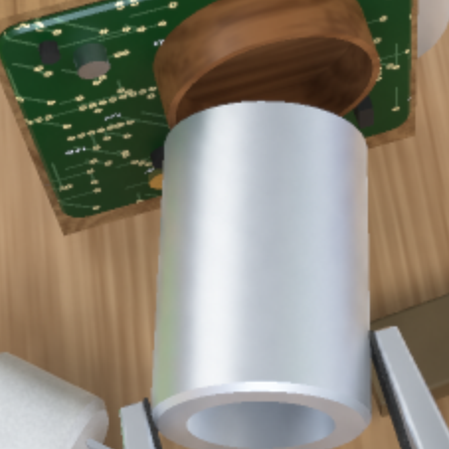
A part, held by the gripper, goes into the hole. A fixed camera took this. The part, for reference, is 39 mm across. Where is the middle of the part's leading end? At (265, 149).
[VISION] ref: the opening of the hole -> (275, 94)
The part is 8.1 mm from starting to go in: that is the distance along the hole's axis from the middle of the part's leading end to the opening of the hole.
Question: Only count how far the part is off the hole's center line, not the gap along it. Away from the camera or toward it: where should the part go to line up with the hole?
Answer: Toward it

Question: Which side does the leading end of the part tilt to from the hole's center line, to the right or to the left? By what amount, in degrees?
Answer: right, 16 deg
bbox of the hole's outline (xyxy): [175, 37, 372, 147]
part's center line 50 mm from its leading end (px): (261, 401)
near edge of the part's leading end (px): (251, 101)
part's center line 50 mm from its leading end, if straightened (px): (340, 389)
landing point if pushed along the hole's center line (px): (254, 114)
